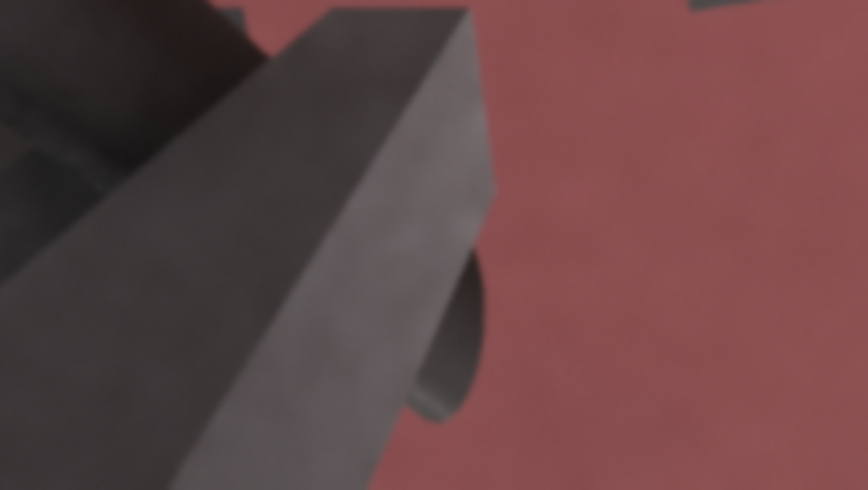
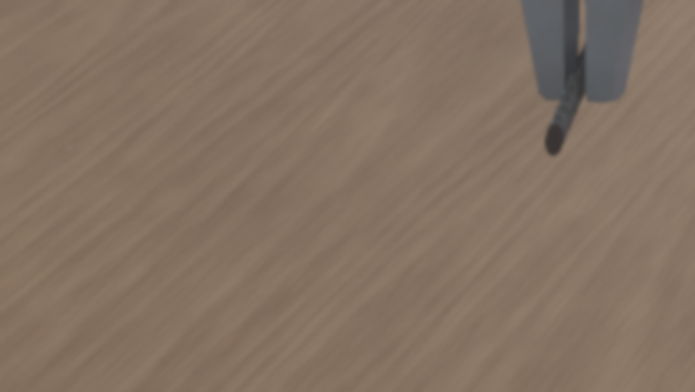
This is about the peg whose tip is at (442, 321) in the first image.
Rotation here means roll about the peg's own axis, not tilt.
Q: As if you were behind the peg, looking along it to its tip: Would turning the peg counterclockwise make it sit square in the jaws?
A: no

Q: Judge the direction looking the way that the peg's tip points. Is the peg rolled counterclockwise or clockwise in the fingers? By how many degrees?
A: counterclockwise, 18.3°
